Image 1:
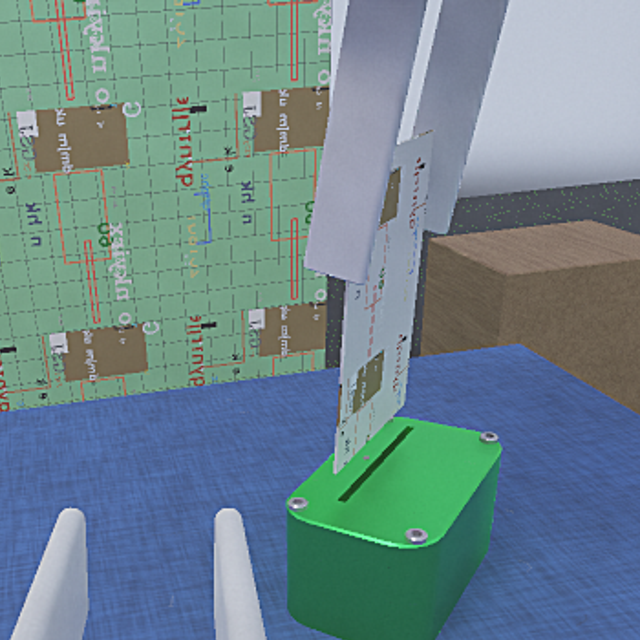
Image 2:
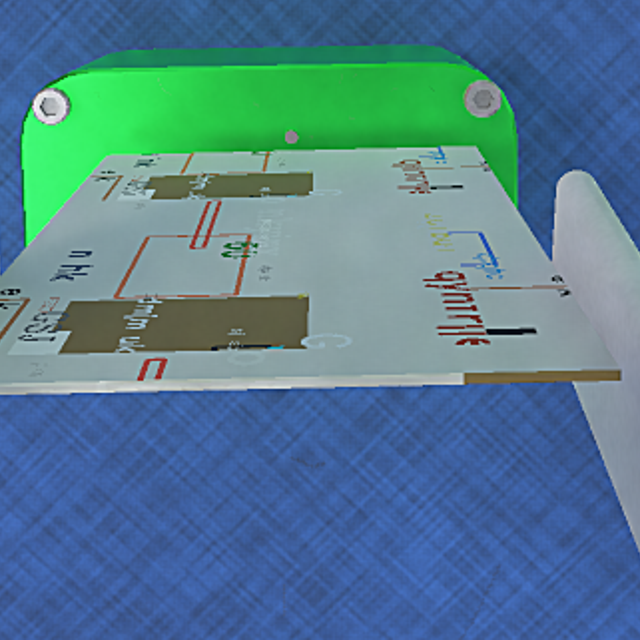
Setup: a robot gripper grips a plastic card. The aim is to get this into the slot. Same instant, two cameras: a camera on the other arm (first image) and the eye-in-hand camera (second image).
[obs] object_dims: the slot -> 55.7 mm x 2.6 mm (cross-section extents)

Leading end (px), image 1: x=371, y=436
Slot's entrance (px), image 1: x=378, y=461
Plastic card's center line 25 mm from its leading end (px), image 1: x=378, y=362
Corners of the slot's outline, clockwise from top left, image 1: x=407, y=426, x=414, y=427, x=345, y=502, x=336, y=500
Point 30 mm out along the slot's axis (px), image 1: x=383, y=372
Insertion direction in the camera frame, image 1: [0.07, 0.88, 0.47]
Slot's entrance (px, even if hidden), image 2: x=292, y=163
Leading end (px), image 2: x=291, y=153
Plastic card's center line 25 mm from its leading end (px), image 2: x=286, y=193
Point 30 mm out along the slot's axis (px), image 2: x=286, y=203
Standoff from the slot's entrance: 8 mm
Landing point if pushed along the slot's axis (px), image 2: x=292, y=144
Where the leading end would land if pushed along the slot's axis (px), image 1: x=370, y=459
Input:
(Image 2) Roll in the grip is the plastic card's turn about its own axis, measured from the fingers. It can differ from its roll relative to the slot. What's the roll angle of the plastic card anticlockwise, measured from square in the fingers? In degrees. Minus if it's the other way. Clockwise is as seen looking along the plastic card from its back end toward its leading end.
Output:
1
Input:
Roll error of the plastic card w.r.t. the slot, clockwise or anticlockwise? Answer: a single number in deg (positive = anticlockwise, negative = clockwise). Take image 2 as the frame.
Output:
0
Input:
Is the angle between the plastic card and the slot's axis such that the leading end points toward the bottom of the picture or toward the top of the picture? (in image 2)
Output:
Up
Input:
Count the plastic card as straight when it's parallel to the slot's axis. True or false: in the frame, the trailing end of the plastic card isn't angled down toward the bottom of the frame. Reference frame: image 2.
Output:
False
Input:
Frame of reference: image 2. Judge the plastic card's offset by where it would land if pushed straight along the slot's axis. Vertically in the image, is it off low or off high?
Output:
High
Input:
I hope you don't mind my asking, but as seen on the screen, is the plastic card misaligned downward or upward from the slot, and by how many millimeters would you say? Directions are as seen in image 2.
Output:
Upward, 3 mm
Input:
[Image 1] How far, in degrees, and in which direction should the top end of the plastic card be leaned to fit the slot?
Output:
2° to the left
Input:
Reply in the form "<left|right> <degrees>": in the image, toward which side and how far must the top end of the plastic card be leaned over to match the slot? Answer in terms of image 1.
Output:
left 2
